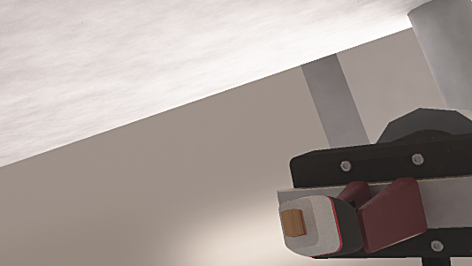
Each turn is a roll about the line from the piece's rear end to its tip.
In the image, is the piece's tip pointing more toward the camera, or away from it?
Toward

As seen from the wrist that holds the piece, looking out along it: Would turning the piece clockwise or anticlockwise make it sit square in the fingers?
Anticlockwise

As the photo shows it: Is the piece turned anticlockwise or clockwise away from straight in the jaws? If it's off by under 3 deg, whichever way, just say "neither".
Anticlockwise

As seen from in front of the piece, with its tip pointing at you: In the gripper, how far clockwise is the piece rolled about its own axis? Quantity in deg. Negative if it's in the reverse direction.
-8
